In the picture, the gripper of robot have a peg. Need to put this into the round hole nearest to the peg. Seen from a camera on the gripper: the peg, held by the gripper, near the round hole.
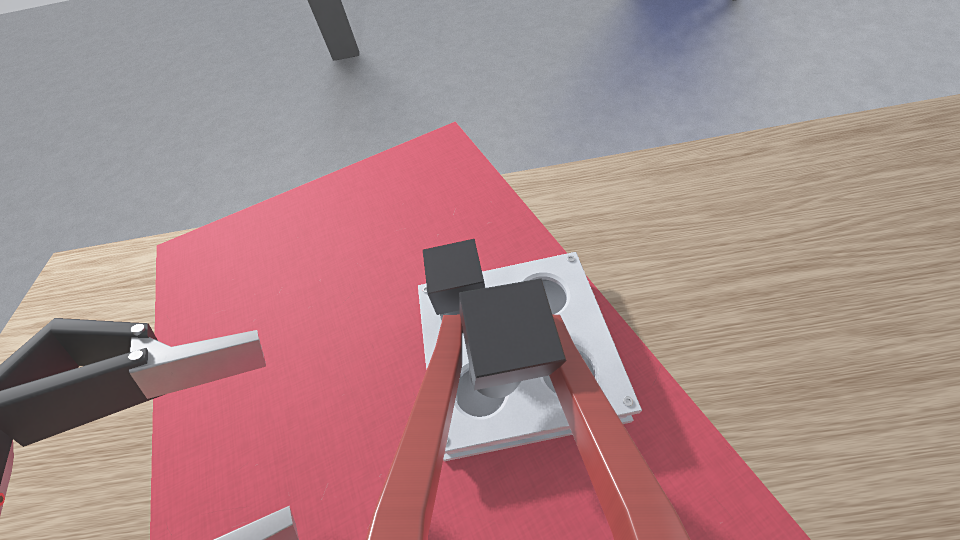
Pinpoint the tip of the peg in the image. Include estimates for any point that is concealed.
(495, 370)

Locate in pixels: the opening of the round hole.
(479, 388)

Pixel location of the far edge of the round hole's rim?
(473, 364)

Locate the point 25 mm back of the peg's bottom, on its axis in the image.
(499, 358)

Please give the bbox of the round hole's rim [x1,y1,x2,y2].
[453, 363, 505, 415]

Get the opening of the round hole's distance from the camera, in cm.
22.2 cm

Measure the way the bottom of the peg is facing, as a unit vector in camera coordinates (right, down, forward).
[-0.02, 0.45, 0.89]

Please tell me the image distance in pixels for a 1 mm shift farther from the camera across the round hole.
1.8

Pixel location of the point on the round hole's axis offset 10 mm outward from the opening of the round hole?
(477, 383)

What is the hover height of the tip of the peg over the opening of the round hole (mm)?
27.1

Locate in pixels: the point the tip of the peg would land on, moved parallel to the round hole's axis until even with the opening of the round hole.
(499, 387)

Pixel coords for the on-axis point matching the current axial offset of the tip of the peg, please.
(473, 372)

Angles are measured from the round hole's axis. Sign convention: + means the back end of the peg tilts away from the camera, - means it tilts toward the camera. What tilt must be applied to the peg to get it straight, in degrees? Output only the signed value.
+10

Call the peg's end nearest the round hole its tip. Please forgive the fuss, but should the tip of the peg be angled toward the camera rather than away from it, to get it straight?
Yes
